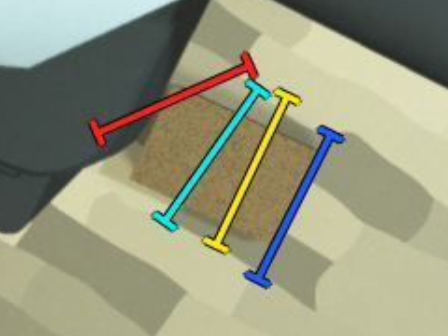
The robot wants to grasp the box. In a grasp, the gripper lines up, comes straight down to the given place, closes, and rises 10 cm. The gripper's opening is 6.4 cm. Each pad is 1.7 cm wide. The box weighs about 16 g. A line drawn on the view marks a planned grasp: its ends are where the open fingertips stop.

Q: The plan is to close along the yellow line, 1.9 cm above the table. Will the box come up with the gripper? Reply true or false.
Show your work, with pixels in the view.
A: Open fingertips: [216, 245] and [287, 96]
Way in: clear.
The fingers overlap it by 0.7 cm from their tips.
Width at the pads: 3.9 cm
Once gripped, the pads press on it head-on.
Weight: about 16 g
Center of mass: [226, 164], 1.0 cm horizontally from the middle of where it's gripped
The pads can hold that.
Answer: true
